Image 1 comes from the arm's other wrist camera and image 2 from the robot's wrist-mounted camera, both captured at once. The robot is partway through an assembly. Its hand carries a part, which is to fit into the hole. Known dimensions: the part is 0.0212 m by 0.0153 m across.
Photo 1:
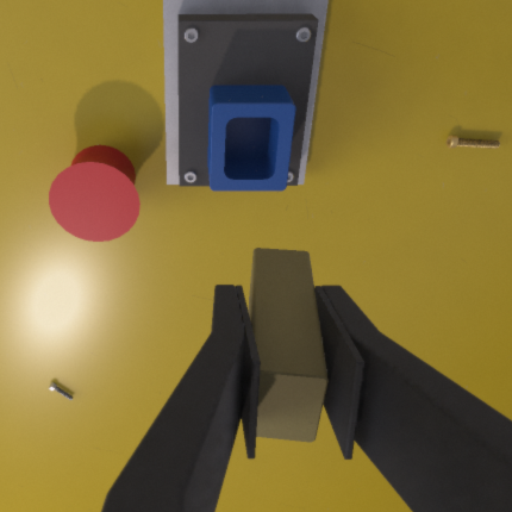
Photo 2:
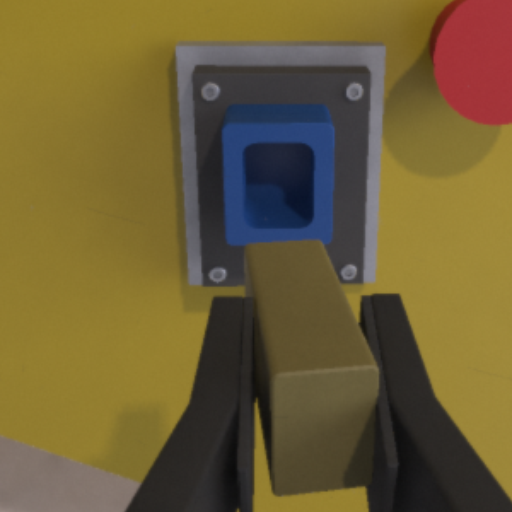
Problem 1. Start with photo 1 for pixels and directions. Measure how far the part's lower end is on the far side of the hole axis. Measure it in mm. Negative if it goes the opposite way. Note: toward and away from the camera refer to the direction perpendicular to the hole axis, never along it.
+6
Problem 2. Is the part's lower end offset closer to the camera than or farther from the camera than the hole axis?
farther
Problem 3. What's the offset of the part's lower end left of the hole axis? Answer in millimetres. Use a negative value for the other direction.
+2
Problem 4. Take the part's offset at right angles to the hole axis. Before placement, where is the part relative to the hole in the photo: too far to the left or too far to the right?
It's too far to the left.
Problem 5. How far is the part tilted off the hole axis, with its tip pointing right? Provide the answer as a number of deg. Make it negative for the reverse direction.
+6
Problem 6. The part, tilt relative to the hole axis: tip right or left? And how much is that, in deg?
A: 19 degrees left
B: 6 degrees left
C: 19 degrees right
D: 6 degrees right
D
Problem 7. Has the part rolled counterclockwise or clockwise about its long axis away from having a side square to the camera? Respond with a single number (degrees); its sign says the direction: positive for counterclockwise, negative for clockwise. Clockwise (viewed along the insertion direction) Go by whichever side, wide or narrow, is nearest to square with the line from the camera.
-8
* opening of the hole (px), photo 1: [251, 149]
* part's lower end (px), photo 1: [277, 279]
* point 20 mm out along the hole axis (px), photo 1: [256, 171]
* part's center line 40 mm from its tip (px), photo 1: [284, 390]
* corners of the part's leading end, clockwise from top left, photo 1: [253, 246], [310, 250], [300, 309], [248, 305]
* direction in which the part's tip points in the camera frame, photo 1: [0.12, -0.53, 0.84]
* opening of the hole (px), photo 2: [278, 186]
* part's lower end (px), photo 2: [283, 289]
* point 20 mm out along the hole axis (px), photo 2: [279, 211]
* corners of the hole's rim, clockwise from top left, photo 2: [241, 143], [314, 142], [313, 228], [243, 229]
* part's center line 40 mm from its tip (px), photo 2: [318, 412]
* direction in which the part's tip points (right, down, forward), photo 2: [-0.18, -0.35, 0.92]
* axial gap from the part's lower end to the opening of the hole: 77 mm
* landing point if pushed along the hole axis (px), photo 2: [279, 166]
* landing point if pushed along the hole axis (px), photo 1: [249, 163]
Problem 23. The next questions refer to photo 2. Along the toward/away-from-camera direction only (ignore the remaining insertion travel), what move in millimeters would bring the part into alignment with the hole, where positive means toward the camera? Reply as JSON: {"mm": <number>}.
{"mm": -6}
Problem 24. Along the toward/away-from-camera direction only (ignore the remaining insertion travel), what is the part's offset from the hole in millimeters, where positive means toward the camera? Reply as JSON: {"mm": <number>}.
{"mm": 6}
